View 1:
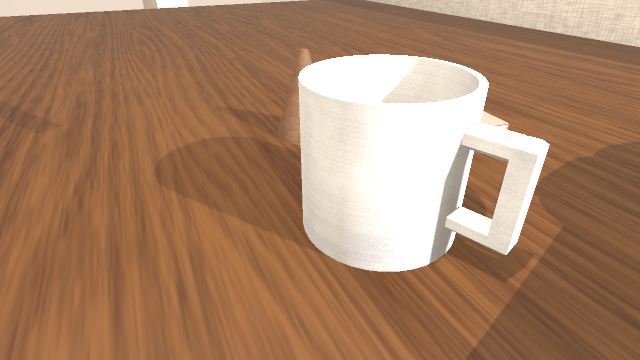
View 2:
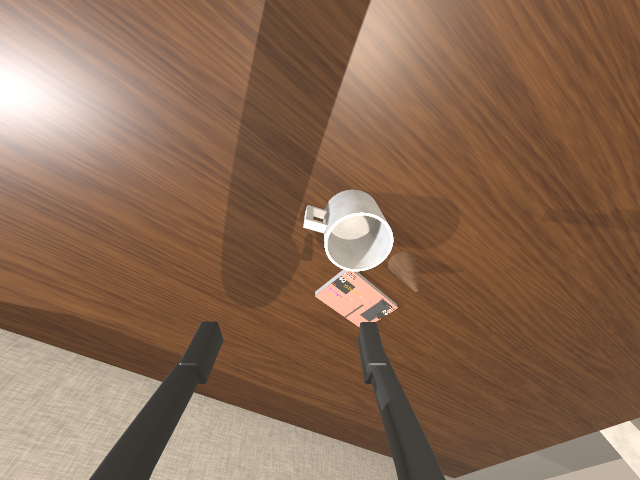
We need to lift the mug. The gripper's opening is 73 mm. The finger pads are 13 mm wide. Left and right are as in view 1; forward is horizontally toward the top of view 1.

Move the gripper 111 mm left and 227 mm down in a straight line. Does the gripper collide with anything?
No.
